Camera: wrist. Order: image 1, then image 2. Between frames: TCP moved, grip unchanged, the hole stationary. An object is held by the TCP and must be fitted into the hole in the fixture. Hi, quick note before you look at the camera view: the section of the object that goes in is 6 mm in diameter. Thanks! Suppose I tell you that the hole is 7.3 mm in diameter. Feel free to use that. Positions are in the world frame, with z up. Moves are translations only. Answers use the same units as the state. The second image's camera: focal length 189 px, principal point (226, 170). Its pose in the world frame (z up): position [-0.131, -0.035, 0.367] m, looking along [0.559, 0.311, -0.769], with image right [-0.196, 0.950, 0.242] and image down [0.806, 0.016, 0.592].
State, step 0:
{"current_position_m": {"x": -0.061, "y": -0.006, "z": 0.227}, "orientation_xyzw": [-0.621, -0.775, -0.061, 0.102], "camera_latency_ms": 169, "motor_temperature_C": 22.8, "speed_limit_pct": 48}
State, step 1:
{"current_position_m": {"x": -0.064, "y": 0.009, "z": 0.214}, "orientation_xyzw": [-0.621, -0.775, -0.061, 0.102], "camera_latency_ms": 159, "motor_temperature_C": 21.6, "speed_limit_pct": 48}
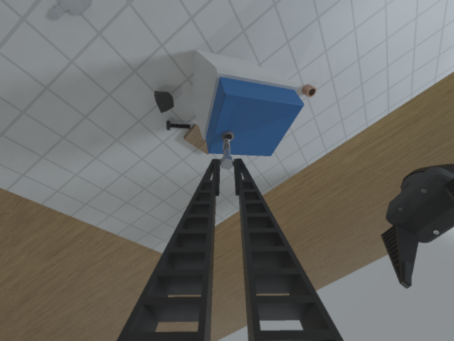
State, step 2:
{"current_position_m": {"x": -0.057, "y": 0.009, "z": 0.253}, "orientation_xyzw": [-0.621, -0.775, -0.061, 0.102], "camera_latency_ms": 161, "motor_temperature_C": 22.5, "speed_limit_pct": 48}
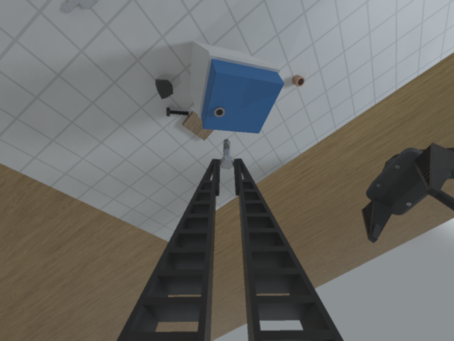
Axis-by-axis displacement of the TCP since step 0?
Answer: {"x": 0.004, "y": 0.015, "z": 0.026}
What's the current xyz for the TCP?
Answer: {"x": -0.057, "y": 0.009, "z": 0.253}
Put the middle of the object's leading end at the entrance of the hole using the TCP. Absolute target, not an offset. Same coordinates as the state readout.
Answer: {"x": -0.069, "y": 0.009, "z": 0.214}
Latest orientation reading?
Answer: [-0.621, -0.775, -0.061, 0.102]
